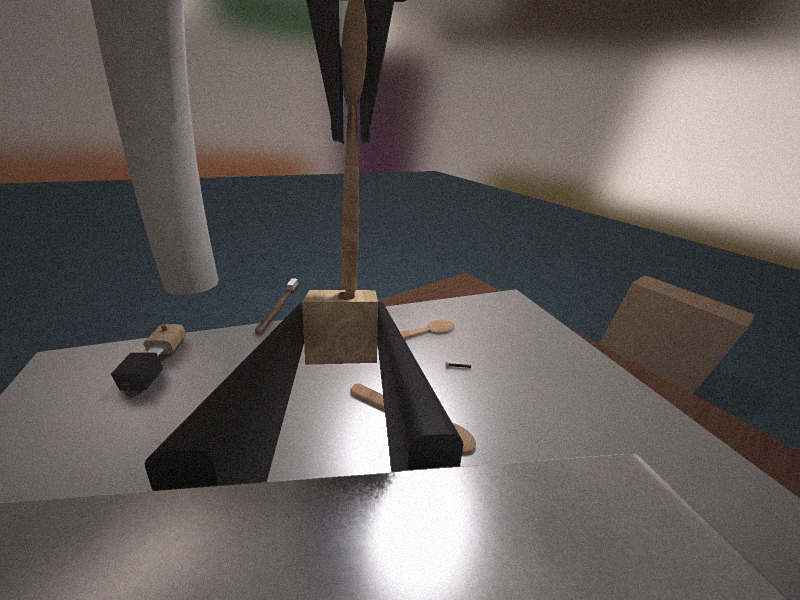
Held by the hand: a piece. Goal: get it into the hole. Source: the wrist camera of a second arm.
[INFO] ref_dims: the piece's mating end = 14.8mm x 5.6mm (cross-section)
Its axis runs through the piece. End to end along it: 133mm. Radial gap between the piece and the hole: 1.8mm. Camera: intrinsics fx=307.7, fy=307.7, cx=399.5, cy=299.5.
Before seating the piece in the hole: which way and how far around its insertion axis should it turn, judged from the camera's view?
clockwise 21°
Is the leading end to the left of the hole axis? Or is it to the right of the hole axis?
Right
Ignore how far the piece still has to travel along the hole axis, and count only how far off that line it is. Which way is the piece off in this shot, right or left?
It's off to the right.
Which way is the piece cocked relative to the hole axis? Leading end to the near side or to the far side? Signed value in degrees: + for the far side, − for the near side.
8
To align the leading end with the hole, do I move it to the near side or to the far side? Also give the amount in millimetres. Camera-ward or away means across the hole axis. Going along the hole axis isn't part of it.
Unclear from this view: somewhere between 5.0 mm to the near side and 4.0 mm to the far side. A closer look or another angle would help.
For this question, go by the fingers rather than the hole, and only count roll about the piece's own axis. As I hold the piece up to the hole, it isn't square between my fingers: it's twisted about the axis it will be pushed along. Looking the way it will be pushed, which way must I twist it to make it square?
Clockwise
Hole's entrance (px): [346, 295]
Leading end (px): [349, 291]
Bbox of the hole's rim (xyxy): [337, 291, 354, 299]
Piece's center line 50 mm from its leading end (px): [350, 202]
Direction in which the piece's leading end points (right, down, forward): [-0.08, 0.92, 0.39]
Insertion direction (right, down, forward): [-0.04, 0.96, 0.27]
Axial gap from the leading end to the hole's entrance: 1.3 mm
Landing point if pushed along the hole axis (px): [349, 293]
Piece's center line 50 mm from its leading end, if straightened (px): [348, 201]
